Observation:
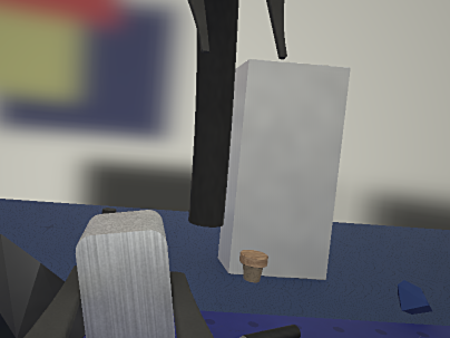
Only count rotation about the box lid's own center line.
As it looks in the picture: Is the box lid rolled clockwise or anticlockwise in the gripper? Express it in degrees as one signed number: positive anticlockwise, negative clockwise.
10
